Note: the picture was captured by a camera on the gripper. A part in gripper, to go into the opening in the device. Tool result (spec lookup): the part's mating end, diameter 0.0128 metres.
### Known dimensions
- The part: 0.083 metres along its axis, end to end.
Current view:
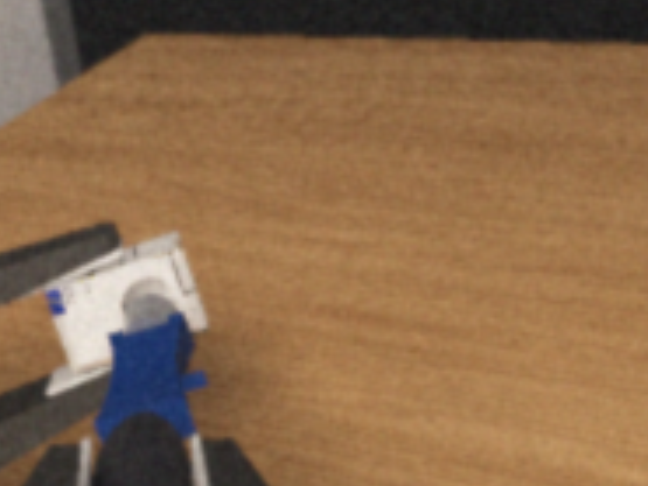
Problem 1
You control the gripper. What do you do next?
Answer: Swing the part's back end 3° right and 8° to the near side, pivoting on its leading end. Shift the part 3.5 mm to the far side. Then slide it straight in.
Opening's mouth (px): (150, 304)
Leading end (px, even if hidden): (152, 319)
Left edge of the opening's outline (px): (121, 307)
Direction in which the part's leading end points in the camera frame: [0.02, -0.35, 0.94]
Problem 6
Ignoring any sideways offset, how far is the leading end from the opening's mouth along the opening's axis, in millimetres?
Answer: Can't tell exactly from this far: roughly 4 to 32 mm. A closer look would settle it.
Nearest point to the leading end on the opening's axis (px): (152, 334)
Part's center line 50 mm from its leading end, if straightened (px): (158, 398)
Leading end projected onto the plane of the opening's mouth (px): (149, 290)
